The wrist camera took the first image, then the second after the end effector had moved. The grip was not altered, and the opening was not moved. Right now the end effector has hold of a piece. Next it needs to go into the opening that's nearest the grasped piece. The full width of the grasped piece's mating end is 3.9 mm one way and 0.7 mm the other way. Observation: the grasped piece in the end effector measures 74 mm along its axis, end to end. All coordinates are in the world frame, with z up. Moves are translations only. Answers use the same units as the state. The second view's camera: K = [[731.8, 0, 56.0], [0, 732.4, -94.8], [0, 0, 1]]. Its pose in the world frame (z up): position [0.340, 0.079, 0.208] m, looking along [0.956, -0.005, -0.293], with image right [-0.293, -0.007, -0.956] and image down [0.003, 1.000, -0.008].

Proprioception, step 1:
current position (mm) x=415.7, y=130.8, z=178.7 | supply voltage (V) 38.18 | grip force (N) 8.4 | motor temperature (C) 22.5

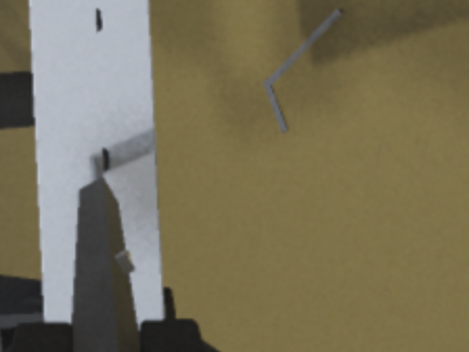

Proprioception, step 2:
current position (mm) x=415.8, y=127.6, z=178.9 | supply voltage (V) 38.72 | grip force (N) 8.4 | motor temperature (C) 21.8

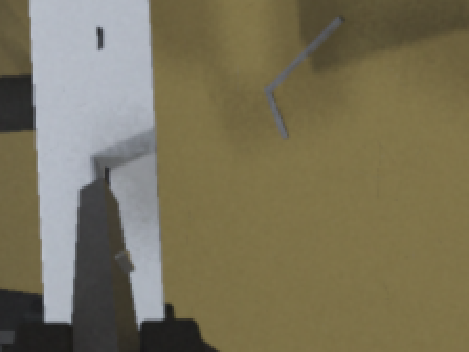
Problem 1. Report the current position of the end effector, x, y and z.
x=415.8, y=127.6, z=178.9
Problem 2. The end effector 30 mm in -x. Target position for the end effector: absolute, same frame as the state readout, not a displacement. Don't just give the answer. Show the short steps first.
Now at x=415.8, y=127.6, z=178.9
Move by x=-30.0, y=0.0, z=0.0
x: 415.8 - 30.0 = 385.8
y: 127.6 + 0.0 = 127.6
z: 178.9 + 0.0 = 178.9
Answer: x=385.8, y=127.6, z=178.9
